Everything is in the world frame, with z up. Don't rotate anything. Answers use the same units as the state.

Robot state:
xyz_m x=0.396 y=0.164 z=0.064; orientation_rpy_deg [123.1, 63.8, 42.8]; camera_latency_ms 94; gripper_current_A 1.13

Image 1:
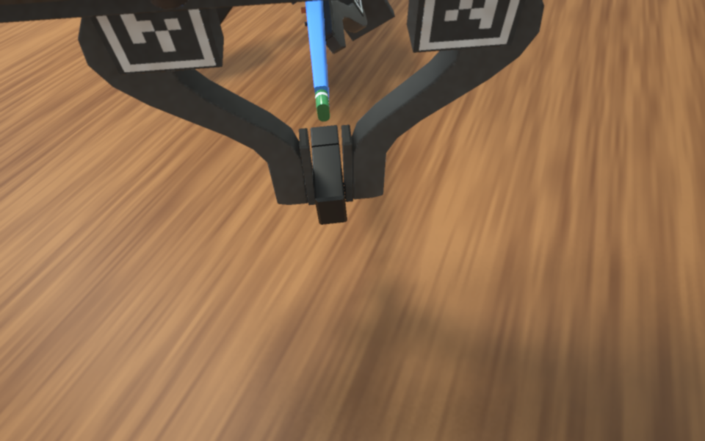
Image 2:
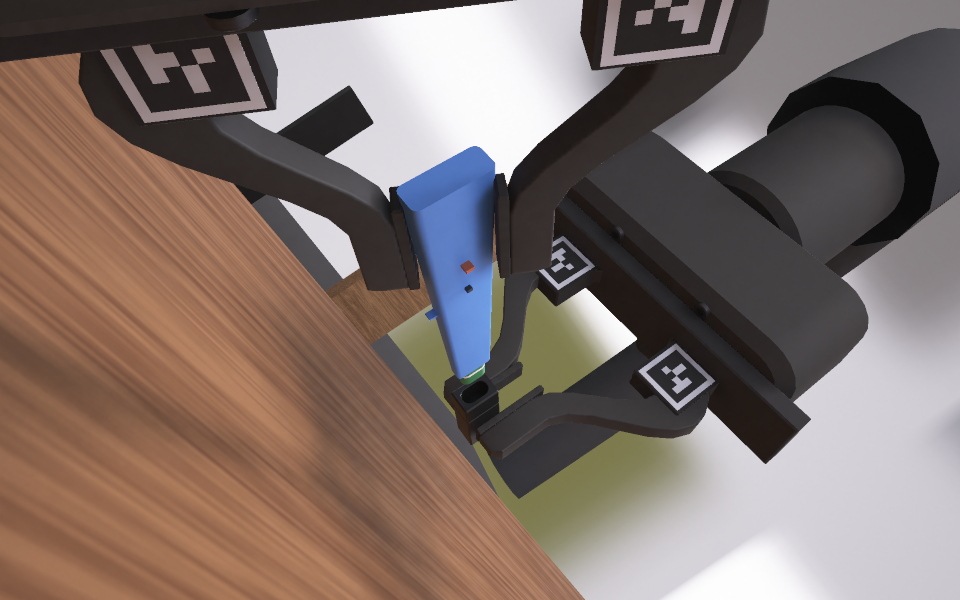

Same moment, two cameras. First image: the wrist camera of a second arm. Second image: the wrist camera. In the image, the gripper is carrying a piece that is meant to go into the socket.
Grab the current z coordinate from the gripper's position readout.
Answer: 0.064 m

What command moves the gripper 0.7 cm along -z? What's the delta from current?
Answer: x=0.000 y=0.000 z=-0.007
